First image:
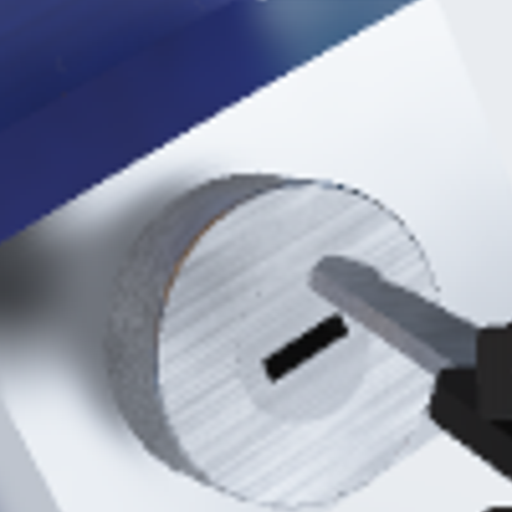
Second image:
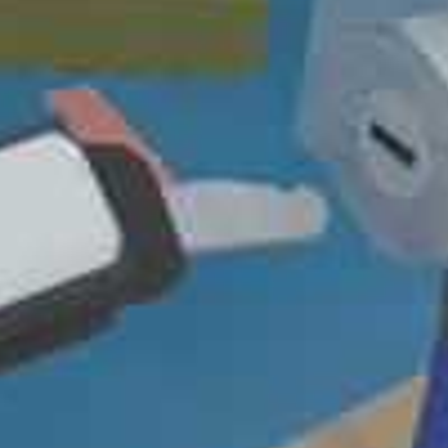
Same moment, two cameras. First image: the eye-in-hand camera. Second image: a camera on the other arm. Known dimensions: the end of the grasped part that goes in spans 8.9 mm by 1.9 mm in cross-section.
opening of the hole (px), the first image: x=305, y=347
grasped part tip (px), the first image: x=334, y=266
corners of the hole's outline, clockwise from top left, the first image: x=260, y=360, x=338, y=310, x=348, y=333, x=271, y=384
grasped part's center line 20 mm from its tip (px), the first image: x=457, y=350
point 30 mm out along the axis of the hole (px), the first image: x=481, y=398
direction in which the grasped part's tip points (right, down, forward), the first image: [-0.48, -0.44, 0.76]
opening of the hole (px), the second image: x=393, y=145
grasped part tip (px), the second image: x=320, y=205
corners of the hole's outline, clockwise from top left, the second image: x=373, y=119, x=417, y=154, x=413, y=171, x=370, y=136
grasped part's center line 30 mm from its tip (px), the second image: x=143, y=220
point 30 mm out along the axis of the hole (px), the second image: x=199, y=194
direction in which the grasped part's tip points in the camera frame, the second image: [0.73, -0.02, 0.69]
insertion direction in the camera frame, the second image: [0.83, -0.19, 0.53]
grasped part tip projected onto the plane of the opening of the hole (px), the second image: x=372, y=191
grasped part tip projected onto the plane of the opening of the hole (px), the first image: x=288, y=257
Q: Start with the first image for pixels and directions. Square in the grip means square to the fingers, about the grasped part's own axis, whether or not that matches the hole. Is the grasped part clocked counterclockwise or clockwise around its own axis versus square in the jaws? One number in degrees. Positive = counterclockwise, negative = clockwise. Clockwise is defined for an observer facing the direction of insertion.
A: 0
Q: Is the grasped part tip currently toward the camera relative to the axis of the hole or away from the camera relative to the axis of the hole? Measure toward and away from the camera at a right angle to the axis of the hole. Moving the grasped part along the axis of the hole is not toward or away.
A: toward
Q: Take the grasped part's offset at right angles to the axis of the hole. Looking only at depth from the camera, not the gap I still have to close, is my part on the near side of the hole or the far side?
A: It's on the near side.
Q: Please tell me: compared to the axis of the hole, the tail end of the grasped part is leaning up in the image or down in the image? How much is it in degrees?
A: down, 13°
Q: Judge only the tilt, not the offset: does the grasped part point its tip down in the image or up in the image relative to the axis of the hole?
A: up
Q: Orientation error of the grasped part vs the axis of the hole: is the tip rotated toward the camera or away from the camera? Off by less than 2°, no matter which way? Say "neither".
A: toward
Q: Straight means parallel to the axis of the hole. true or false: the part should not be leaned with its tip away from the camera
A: false
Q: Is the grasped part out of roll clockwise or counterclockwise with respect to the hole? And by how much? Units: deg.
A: clockwise, 33°
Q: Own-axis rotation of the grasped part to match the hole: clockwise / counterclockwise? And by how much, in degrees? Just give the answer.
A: counterclockwise, 33°
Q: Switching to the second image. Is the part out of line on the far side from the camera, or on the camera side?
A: On the far side from the camera, 7.2 mm.
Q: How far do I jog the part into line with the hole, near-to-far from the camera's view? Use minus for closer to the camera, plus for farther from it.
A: -7.2 mm
